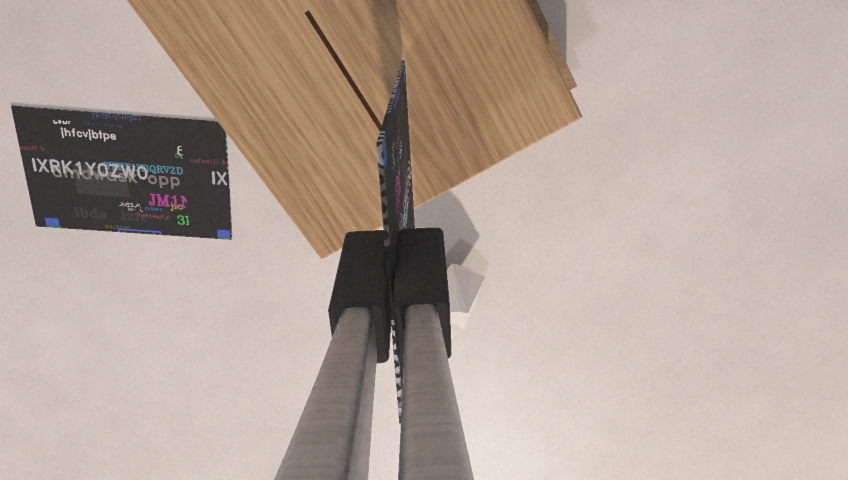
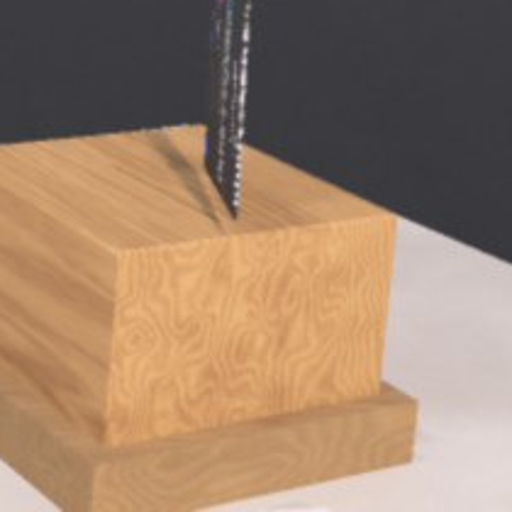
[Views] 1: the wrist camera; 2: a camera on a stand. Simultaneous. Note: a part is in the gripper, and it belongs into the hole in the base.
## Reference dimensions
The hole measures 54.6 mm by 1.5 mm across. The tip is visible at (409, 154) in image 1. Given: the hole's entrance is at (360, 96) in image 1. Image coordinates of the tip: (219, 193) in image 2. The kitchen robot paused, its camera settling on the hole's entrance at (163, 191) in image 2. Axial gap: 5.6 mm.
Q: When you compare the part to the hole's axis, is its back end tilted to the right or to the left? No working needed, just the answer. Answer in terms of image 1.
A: Left

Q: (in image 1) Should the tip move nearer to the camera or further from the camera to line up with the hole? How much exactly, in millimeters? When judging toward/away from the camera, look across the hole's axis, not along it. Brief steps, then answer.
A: Image 1: tip at (409, 154), hole at (360, 96)
Image 2: tip at (219, 193), hole at (163, 191)
Let g be the gap along the axis, d the offset away from image 1's camera, and s the offset to the right in image 1
s ≈ 16.4 mm
In image 1 it looks 11.1 mm out along the axis: 0.25 g + 0.95 d - 0.17 s = 11.1
In image 2 it looks 1.1 mm out along the axis: 0.95 g - 0.3 d - 0.02 s = 1.1
Solving: g = 5.7 mm, d = 13.1 mm
Answer: 13.1 mm nearer

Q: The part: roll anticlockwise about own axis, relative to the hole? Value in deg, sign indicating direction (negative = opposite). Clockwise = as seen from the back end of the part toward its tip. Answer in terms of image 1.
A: -28

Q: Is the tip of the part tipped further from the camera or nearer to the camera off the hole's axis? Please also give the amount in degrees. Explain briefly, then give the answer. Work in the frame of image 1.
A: If it were straight, the part would be seen about 19° from end-on
It's seen about 16° from end-on
Its back end leans 19 - 16 = 3° nearer to the camera, so its tip points further from the camera
Answer: 3 deg further
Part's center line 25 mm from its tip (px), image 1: (405, 182)
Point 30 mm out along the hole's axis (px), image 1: (351, 126)
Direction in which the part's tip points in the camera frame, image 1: [0.01, -0.41, 0.91]
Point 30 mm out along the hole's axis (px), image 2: (171, 89)
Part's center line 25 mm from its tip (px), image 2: (224, 104)
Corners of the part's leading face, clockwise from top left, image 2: (204, 169), (207, 169), (236, 219), (232, 219)
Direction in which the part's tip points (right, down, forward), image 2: [-0.04, 0.99, 0.13]
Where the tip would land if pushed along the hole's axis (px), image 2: (217, 212)
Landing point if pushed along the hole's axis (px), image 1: (409, 148)

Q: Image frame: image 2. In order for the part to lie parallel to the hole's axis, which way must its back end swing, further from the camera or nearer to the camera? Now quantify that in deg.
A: 2 deg nearer
